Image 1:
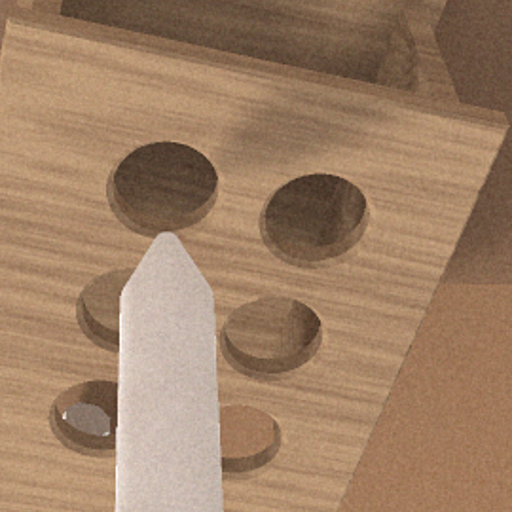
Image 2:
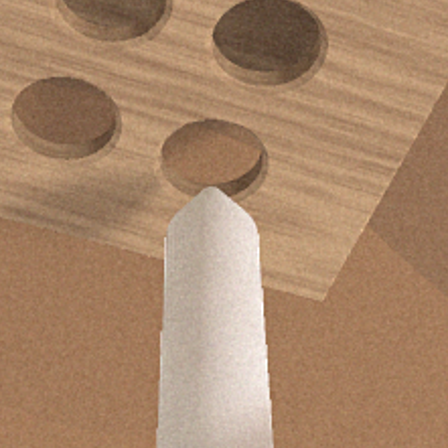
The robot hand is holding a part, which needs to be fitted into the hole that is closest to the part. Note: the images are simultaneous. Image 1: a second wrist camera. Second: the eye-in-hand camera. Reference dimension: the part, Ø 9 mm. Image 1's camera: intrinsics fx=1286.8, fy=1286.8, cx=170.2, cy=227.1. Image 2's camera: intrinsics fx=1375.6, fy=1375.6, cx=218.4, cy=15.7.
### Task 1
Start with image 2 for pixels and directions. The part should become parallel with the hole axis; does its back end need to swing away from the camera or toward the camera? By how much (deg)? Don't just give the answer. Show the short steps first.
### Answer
If it were straight, the part would be seen about 42° from end-on
It's seen about 31° from end-on
Its back end leans 42 - 31 = 11° toward the camera, so its tip points away from the camera
=> Away, 11°

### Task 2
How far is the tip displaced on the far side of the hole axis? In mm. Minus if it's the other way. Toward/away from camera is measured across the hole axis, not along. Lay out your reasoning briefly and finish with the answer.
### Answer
Image 2: tip at (211, 196), hole at (211, 164)
Image 1: tip at (166, 239), hole at (165, 190)
Let g be the gap along the axis, d the offset away from image 2's camera, and s the offset to the right in image 2
s ≈ 0.0 mm
In image 2 it looks 3.3 mm out along the axis: 0.65 g + 0.76 d = 3.3
In image 1 it looks 4.9 mm out along the axis: 0.54 g - 0.84 d + 0.09 s = 4.9
Solving: g = 6.8 mm, d = -1.5 mm
=> -1.5

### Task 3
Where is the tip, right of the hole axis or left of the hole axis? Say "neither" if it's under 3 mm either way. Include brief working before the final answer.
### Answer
Tip at (211, 196), hole at (211, 164)
Gap along the axis ≈ 6.8 mm
Pushed straight in, it lands at (211, 153)
Its miss has a component of 0.5 px right
Scale that way ≈ 9.39 px/mm
Offset = 0.5 / 9.39 = 0.1 mm
=> neither
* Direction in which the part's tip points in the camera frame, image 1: [-0.01, -0.71, 0.70]
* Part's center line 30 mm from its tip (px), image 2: (214, 384)
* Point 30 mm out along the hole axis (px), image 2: (209, 384)
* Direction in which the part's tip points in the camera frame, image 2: [-0.01, -0.39, 0.92]
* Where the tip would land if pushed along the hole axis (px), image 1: (166, 202)

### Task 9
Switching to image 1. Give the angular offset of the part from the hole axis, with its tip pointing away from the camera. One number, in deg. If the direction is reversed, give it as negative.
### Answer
-11

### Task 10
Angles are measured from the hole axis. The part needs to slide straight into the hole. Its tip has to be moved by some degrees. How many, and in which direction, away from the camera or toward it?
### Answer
11 degrees, away from the camera.
